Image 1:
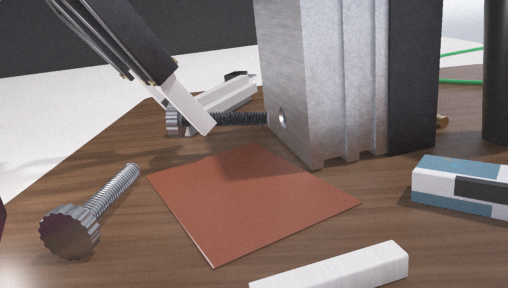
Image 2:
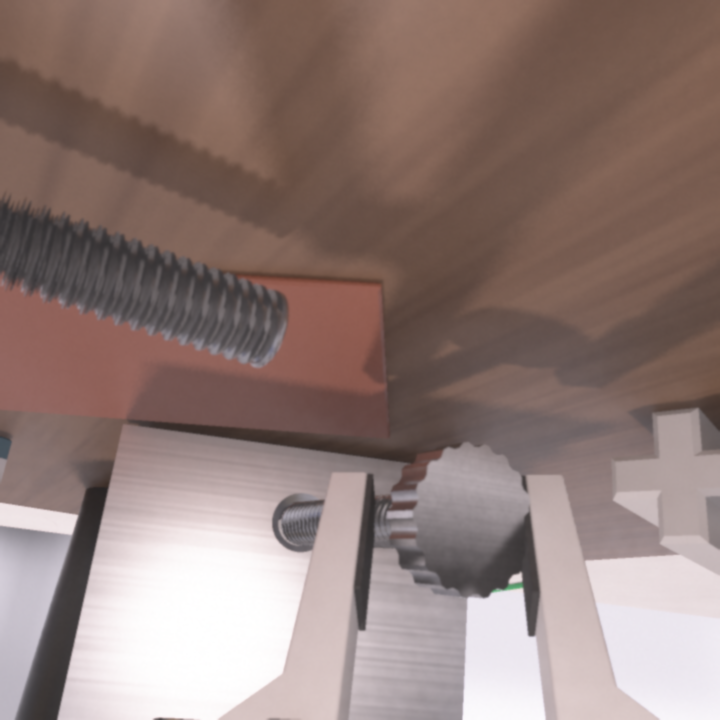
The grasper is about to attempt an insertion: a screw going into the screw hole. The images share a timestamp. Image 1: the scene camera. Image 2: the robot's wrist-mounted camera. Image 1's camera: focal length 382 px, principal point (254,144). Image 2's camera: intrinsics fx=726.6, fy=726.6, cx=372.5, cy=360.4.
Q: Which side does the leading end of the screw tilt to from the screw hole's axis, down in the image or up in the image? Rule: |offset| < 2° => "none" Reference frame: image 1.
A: down
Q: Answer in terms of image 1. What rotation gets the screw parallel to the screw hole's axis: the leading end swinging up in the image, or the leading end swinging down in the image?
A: up
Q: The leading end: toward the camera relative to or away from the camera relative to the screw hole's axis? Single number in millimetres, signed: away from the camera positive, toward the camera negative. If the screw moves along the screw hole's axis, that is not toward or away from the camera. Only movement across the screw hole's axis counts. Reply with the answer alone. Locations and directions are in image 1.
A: -1.8
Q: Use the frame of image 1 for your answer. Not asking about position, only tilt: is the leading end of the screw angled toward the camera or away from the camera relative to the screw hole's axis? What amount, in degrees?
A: toward, 17.6°
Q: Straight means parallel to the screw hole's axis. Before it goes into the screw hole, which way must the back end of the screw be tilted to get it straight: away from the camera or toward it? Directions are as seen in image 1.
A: The back end must be tilted 17.6° toward the camera.
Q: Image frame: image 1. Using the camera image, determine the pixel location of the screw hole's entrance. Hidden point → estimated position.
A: (282,117)
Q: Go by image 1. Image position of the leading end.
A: (268,118)
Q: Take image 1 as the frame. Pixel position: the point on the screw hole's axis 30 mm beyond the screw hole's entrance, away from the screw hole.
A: (237,126)
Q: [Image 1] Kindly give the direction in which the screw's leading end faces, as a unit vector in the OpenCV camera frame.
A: [1.00, -0.01, -0.10]
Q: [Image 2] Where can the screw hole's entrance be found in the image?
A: (301,522)
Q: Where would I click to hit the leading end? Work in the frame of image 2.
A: (299,523)
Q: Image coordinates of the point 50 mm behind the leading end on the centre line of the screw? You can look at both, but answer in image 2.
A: (425,520)
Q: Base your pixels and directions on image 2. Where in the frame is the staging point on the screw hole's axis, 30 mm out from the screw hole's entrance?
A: (318,502)
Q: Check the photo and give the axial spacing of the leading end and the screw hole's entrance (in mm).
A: 9.5 mm
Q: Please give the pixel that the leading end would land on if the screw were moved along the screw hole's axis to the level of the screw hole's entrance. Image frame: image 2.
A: (295,528)
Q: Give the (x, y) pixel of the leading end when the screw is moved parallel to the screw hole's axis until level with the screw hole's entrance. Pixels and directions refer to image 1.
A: (282,115)
